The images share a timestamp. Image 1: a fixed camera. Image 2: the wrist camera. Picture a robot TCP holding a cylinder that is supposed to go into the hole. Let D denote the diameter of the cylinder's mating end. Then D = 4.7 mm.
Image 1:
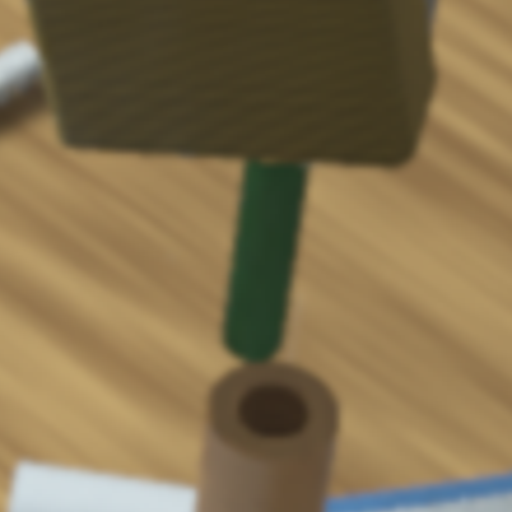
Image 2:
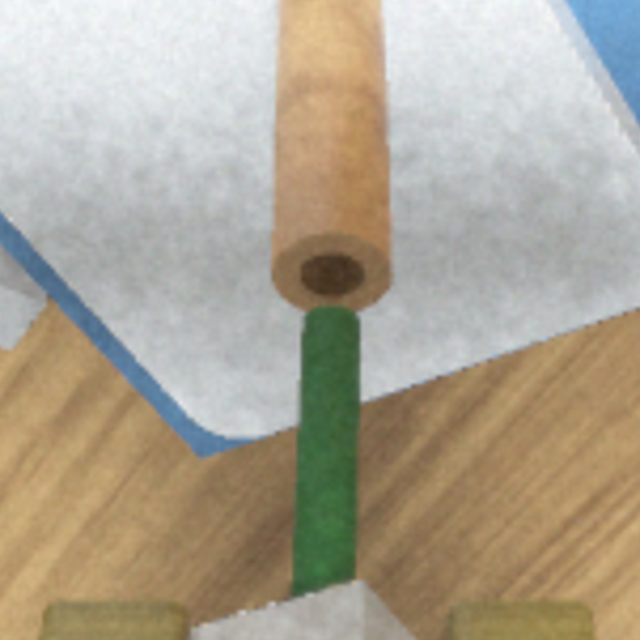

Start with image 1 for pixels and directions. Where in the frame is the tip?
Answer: (252, 338)

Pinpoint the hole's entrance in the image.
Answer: (273, 407)

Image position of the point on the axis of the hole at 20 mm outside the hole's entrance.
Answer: (300, 220)

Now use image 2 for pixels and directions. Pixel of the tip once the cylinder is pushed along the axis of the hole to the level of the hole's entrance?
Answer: (331, 260)

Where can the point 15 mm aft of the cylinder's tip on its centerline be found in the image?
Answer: (327, 476)

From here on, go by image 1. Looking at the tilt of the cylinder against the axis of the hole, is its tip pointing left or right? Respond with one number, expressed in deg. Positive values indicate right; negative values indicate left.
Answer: 0

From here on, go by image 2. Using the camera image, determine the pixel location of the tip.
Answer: (331, 323)

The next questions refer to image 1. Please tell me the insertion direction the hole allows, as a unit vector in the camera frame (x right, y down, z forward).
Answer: [-0.06, 0.74, 0.67]

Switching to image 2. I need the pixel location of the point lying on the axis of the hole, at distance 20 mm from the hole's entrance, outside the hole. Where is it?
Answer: (333, 473)

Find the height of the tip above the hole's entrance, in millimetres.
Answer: 6.9

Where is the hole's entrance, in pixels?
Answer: (332, 278)

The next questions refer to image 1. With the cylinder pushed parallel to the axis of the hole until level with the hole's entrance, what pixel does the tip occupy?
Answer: (244, 401)
